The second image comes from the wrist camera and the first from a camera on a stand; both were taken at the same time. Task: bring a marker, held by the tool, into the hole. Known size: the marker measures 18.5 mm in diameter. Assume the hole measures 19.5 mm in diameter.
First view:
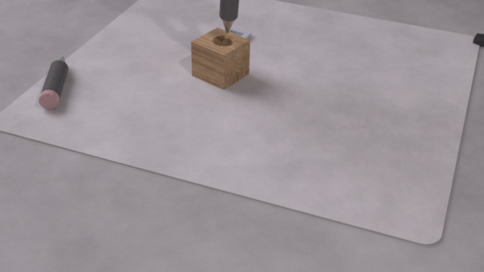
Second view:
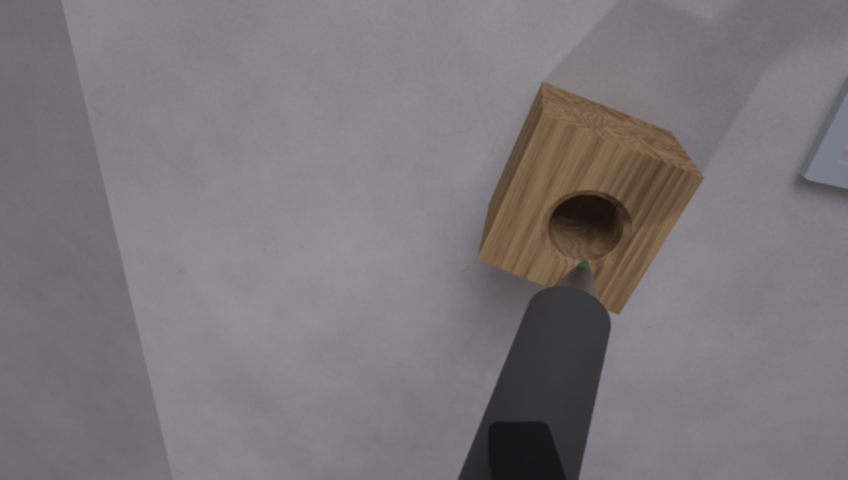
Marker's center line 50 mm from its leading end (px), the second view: (539, 411)

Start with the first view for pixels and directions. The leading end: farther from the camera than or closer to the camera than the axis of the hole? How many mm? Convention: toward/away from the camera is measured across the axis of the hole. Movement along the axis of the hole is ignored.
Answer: Closer, 2 mm

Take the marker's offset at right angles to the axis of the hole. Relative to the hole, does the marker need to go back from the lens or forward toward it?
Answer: Back from the lens, 2 mm.
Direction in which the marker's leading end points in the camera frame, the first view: [-0.07, 0.64, 0.76]

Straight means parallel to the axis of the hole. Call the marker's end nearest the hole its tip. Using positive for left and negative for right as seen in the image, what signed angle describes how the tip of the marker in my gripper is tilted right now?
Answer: 2.6°

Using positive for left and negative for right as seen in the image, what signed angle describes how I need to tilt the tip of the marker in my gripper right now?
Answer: -2.6°

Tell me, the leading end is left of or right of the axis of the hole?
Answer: Right
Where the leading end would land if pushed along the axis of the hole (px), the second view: (582, 245)
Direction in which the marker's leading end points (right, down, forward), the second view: [0.38, -0.52, 0.77]
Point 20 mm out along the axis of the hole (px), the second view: (591, 268)
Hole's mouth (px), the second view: (585, 231)
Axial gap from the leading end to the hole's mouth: 10 mm
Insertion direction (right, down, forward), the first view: [-0.02, 0.81, 0.59]

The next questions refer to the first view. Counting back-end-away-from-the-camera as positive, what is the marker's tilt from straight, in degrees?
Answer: -14.1 degrees

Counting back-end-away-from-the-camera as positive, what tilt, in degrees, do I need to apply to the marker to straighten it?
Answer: 14.1 degrees
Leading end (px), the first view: (227, 32)
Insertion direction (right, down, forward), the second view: [0.17, -0.44, 0.88]
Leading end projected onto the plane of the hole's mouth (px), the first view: (227, 41)
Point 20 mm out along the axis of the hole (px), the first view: (223, 23)
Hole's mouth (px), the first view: (223, 40)
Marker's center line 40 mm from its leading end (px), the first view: (229, 1)
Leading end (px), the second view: (585, 262)
